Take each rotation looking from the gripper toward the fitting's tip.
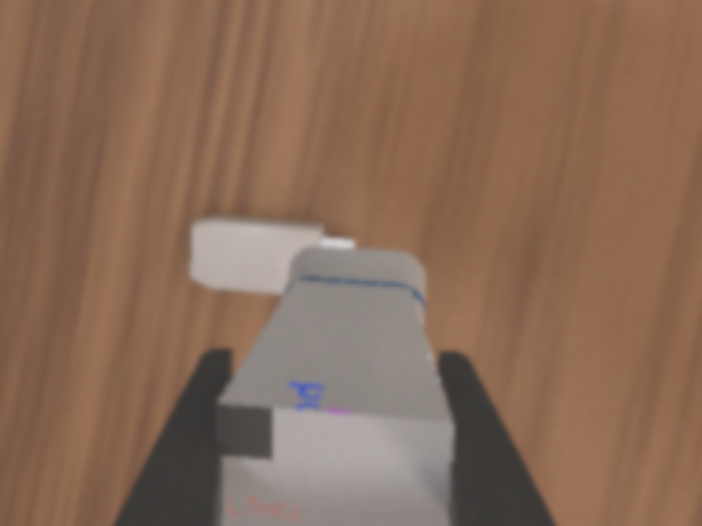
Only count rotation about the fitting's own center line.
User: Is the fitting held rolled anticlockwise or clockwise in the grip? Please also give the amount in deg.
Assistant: 0°
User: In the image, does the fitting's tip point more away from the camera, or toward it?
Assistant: away
